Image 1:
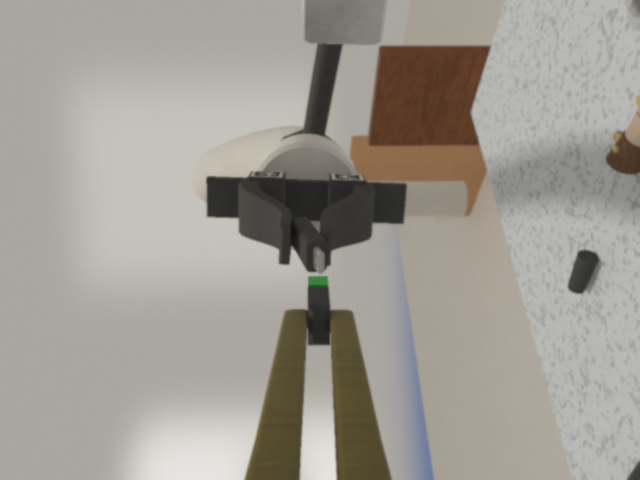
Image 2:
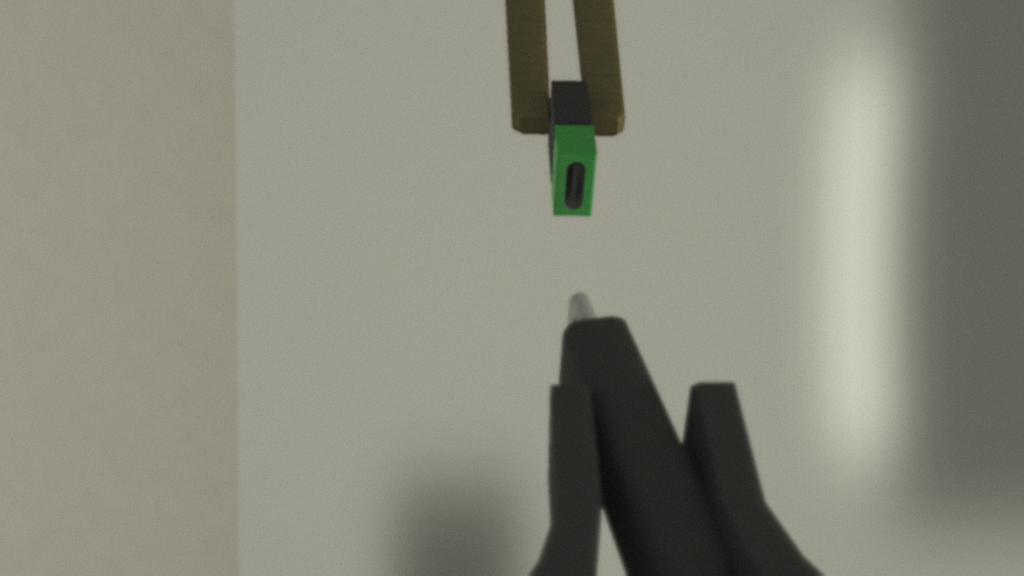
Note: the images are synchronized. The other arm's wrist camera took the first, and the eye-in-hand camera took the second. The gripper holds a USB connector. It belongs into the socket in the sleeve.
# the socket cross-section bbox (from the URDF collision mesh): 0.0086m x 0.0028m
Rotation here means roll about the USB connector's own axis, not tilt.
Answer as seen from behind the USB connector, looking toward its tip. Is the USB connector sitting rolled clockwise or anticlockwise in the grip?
clockwise
